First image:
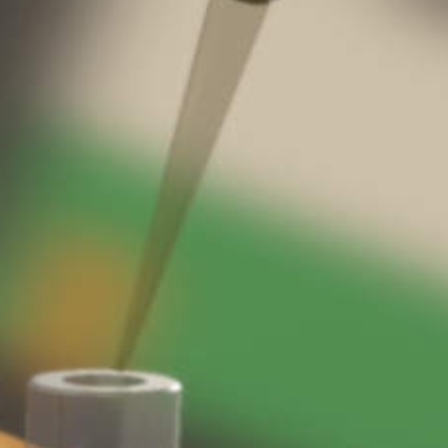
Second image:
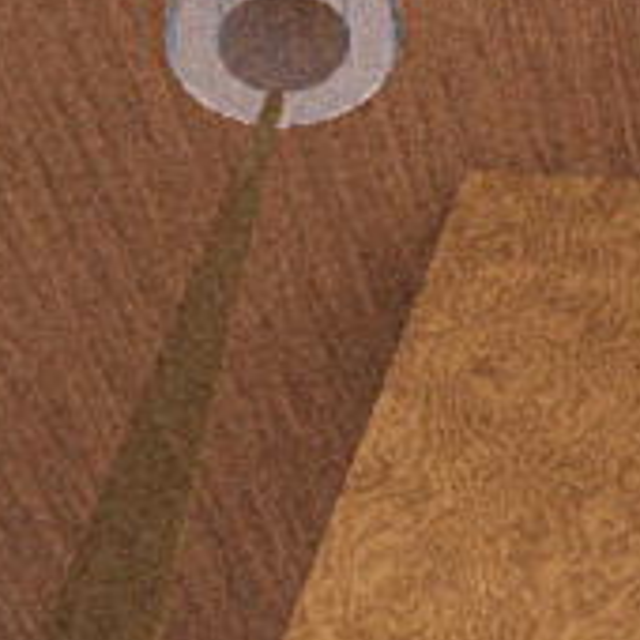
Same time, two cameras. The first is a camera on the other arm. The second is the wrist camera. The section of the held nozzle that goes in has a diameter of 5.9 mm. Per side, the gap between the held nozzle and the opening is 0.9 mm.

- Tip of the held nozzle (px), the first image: (118, 371)
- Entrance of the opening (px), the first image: (104, 380)
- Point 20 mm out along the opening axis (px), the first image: (112, 161)
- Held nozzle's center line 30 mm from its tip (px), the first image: (214, 76)
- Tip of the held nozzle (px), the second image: (276, 97)
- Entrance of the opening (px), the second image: (283, 42)
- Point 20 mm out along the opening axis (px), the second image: (289, 296)
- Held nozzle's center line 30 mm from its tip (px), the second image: (134, 536)
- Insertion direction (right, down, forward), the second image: [0.02, -0.70, 0.71]
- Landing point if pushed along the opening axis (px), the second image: (275, 93)
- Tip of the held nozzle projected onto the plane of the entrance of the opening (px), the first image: (118, 374)

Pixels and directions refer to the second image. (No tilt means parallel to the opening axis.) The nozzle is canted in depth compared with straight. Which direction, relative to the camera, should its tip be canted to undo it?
Away from the camera

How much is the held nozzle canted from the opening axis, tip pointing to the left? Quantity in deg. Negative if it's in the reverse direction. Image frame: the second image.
-15.0

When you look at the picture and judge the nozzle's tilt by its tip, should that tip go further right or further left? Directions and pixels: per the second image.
The tip should go further left.

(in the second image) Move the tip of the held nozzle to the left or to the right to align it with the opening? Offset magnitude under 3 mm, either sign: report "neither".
neither

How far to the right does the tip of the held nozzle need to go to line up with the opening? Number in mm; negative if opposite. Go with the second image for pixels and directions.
0.5

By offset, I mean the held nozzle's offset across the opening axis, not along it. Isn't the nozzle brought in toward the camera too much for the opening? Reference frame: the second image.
No

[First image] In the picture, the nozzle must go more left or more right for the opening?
More left

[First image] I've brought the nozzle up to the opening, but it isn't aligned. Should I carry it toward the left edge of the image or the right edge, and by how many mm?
The left edge, 1.3 mm
